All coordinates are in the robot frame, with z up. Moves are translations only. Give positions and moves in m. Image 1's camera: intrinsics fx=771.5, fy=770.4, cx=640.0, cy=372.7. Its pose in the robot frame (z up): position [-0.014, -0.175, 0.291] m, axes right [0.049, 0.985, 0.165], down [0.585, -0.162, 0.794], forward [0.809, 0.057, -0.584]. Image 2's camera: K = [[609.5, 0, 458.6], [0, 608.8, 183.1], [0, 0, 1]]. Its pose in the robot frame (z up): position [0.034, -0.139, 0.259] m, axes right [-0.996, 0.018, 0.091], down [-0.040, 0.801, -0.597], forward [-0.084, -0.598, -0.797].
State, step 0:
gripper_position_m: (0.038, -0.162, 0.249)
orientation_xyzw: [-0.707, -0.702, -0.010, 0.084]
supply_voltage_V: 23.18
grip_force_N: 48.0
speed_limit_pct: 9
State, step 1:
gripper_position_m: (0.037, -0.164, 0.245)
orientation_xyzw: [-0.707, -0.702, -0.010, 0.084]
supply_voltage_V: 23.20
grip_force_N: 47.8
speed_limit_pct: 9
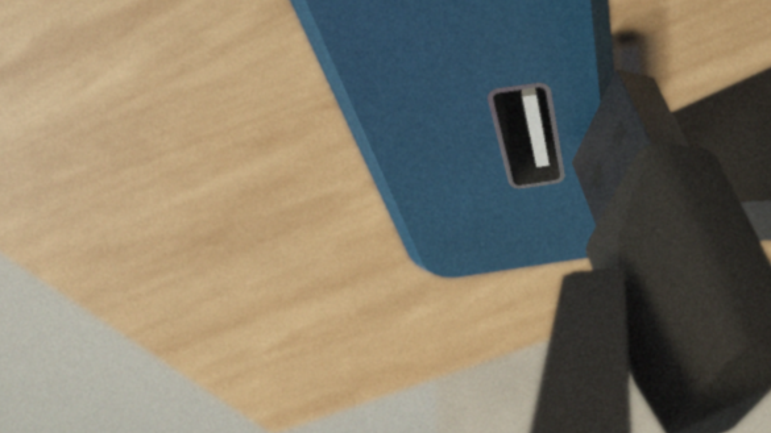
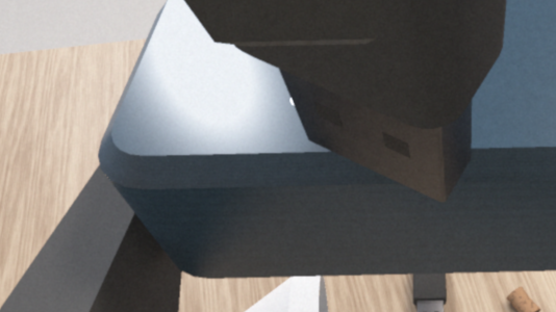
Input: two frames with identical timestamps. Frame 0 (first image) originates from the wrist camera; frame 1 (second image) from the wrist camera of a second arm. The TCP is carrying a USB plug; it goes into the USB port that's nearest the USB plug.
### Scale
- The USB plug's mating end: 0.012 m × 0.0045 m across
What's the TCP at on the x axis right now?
0.037 m

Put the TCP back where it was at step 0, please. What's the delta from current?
(0.001, 0.002, 0.004)
